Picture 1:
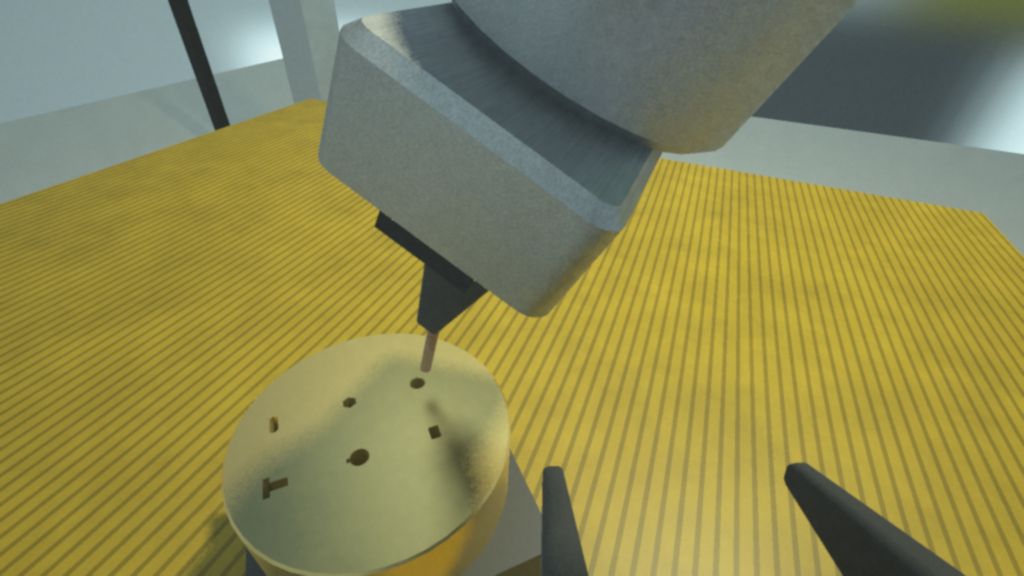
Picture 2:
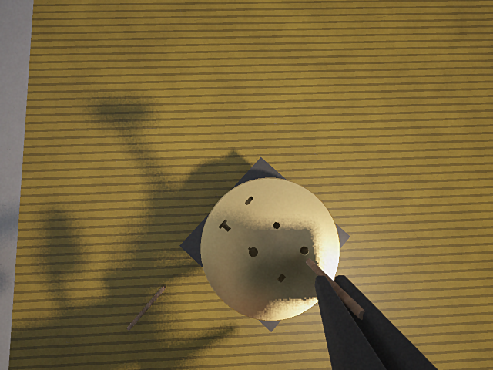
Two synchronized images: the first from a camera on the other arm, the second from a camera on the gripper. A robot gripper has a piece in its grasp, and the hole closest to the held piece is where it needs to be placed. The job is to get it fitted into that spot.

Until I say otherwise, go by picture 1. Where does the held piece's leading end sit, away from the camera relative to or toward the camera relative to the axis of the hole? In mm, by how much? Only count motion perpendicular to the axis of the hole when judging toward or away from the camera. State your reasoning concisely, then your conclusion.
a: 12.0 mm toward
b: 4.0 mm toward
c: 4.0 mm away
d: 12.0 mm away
Picture 1: tip at (425, 368), hole at (417, 382)
Picture 2: tip at (308, 261), hole at (304, 250)
Let g be the gap along the axis, d the offset away from picture 1's camera, and s the offset to the right in picture 1
s ≈ 4.2 mm
In picture 1 it looks 5.2 mm out along the axis: 0.66 g + 0.75 d - 0.01 s = 5.2
In picture 2 it looks 5.1 mm across the axis (down is positive): -0.94 d + 0.33 s = 5.1
Solving: g = 12.4 mm, d = -4.0 mm
=> b

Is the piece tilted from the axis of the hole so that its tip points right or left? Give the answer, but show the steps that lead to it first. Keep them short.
Tip at (425, 368)
10 mm back along its center line: (428, 352)
If it were straight, that would be at (423, 352)
The difference has a component of 5.3 px right
At about 2.42 px/mm, that's 5.3 / 2.42 = 2.2 mm
Its back end leans asin(2.2 / 10) = 13° that way, so its tip points left
=> Left
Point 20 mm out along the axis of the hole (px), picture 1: (413, 351)
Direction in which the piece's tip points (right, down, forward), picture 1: [-0.25, 0.78, 0.57]
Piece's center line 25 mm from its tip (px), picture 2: (324, 277)
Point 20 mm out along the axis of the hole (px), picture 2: (312, 255)
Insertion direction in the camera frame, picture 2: [-0.03, 0.11, 0.99]
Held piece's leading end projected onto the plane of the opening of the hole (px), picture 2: (304, 258)
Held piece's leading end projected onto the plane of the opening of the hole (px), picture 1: (427, 387)

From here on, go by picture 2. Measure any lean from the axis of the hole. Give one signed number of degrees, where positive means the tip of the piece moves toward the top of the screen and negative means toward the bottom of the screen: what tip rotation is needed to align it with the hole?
-11

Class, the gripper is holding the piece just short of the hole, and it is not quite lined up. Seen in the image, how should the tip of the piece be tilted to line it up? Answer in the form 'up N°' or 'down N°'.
down 11°
